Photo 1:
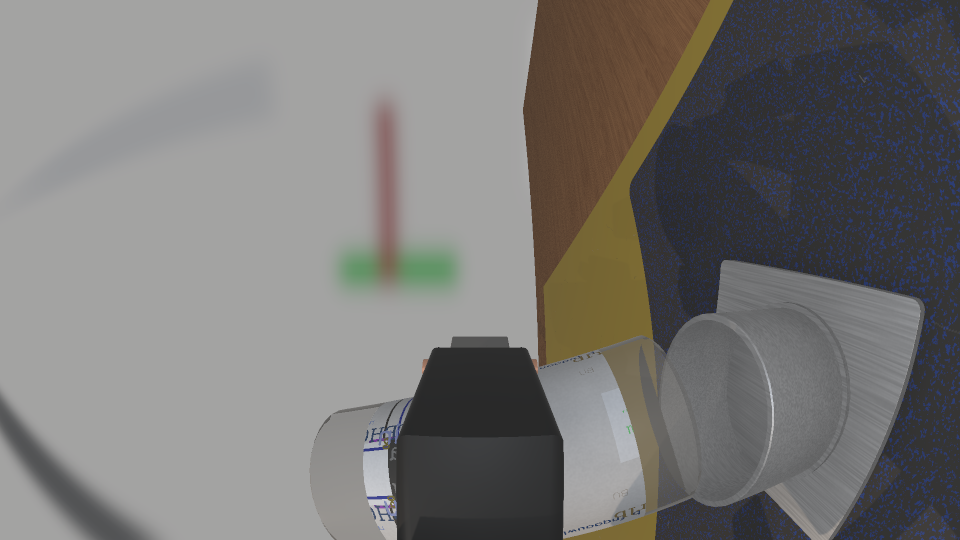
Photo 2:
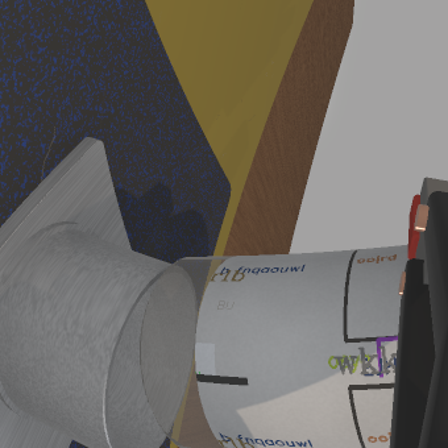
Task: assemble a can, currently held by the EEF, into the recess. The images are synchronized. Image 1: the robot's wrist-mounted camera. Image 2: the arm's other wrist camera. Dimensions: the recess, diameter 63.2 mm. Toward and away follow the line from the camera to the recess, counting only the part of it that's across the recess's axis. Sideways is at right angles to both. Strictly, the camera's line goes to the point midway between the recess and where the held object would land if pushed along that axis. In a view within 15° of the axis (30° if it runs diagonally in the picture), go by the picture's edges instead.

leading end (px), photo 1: [666, 416]
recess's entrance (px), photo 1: [703, 412]
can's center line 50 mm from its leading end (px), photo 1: [529, 458]
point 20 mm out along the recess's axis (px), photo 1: [654, 421]
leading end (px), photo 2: [195, 355]
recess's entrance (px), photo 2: [158, 367]
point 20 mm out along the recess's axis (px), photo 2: [218, 388]
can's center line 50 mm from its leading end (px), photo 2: [356, 358]
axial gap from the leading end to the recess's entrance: 11 mm
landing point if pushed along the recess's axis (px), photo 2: [164, 344]
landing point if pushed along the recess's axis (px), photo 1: [691, 412]
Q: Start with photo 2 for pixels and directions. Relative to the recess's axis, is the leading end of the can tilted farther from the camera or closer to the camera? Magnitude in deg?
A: farther, 14.4°
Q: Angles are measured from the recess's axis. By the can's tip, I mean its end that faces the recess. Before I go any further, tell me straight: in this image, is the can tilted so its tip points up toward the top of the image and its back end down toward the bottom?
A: No
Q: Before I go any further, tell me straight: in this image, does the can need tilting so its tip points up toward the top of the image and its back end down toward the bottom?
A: Yes
